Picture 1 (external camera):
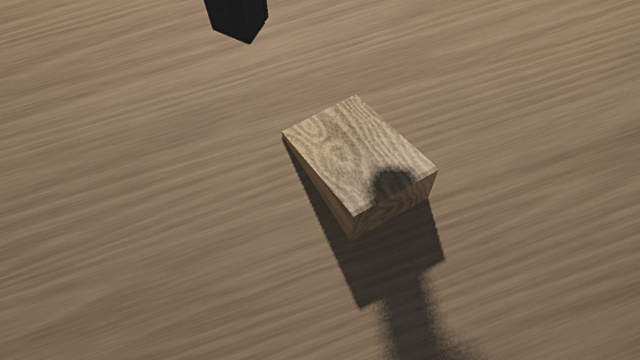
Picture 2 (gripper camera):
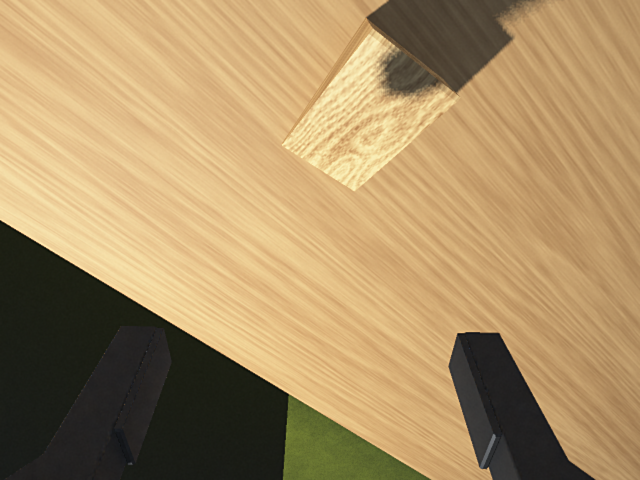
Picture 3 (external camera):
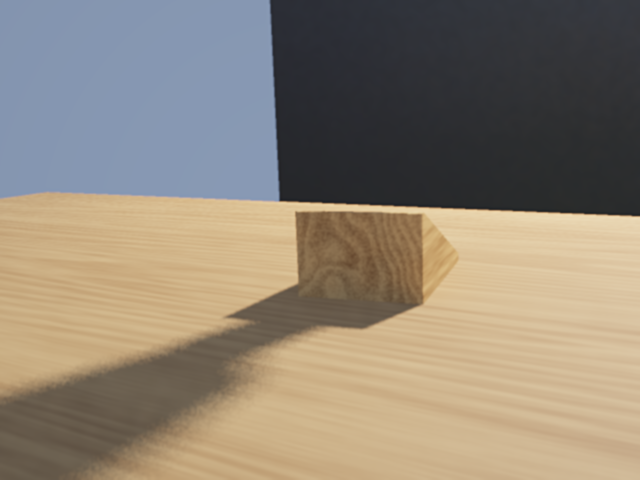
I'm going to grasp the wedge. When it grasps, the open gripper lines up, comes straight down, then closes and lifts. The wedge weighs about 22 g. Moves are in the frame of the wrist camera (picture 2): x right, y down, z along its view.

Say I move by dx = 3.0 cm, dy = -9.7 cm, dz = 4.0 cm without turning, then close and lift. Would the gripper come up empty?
Yes

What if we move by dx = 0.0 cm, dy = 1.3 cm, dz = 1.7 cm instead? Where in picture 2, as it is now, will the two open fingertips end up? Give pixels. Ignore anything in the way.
[188, 374] and [434, 378]

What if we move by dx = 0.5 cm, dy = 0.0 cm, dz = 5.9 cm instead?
[232, 308] and [419, 312]

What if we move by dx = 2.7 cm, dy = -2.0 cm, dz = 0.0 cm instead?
[272, 268] and [554, 273]

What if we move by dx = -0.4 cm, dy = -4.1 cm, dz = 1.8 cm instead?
[175, 195] and [421, 200]

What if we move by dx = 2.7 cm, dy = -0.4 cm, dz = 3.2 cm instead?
[282, 309] and [502, 313]

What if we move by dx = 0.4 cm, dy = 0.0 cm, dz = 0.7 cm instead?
[193, 338] and [460, 342]
